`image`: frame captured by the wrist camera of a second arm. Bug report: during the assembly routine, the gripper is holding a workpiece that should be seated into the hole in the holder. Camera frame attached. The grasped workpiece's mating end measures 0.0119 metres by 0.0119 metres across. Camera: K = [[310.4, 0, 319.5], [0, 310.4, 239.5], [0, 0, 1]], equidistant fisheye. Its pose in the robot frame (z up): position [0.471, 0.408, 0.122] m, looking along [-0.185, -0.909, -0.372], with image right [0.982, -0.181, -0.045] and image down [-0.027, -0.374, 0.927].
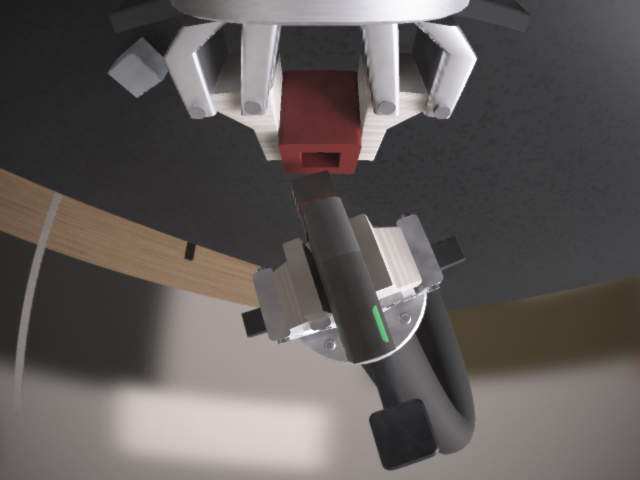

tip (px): [309, 184]
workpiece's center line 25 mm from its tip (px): [334, 256]
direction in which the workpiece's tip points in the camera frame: [-0.30, -0.89, 0.33]
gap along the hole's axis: 0.67 cm
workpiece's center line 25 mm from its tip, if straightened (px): [309, 263]
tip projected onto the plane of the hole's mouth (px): [309, 165]

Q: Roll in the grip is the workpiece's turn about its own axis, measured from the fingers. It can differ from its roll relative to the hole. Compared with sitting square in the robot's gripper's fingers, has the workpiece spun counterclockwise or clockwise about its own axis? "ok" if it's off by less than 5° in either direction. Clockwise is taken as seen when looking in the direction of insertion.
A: clockwise

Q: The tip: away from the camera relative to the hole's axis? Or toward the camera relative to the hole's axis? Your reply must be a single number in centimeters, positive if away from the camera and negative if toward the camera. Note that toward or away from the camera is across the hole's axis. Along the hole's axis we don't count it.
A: +0.40

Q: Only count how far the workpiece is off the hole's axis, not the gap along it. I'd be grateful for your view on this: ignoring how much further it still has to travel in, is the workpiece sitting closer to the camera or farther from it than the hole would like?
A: farther

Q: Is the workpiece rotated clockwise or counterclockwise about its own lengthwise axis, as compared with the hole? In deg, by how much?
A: clockwise, 1°

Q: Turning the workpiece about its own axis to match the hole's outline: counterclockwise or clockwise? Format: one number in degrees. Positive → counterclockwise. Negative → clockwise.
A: +1

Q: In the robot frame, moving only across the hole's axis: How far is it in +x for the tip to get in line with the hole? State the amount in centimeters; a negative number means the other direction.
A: +0.40

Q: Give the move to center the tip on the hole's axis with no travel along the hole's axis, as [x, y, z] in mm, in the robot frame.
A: [4.0, 3.2, 0.8]

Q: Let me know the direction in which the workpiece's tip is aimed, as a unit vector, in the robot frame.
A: [-0.34, 0.09, -0.94]

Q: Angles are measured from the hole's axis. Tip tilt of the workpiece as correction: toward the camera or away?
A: As correction, the tip should be tilted 12° toward the camera.

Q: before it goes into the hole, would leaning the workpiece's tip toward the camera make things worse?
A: no

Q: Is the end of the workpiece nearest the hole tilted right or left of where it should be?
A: left

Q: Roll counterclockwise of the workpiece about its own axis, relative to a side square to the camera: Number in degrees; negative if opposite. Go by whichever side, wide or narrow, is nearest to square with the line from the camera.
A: -7
